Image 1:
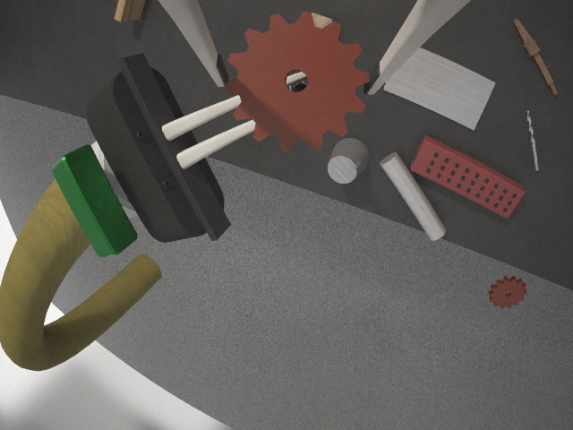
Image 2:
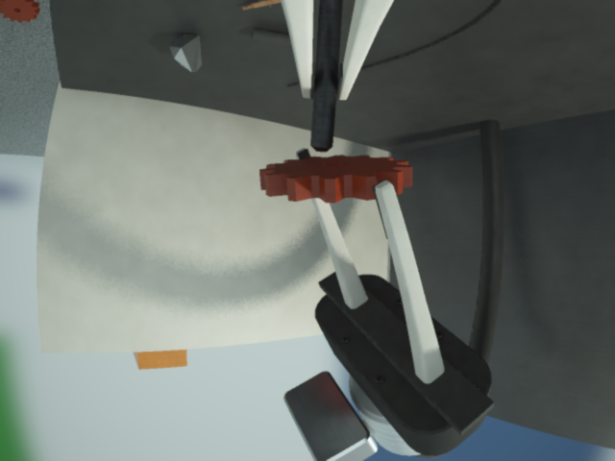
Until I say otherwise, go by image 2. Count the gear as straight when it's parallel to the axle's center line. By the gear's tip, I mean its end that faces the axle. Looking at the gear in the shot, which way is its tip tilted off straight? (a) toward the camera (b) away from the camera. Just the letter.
b
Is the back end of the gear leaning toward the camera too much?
Yes
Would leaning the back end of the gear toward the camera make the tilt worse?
Yes
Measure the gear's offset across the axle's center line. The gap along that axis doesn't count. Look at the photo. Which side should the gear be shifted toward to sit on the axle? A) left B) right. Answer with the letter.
A
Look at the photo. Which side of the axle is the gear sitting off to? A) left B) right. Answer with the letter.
B
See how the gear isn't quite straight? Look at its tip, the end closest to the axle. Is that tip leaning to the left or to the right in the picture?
Left
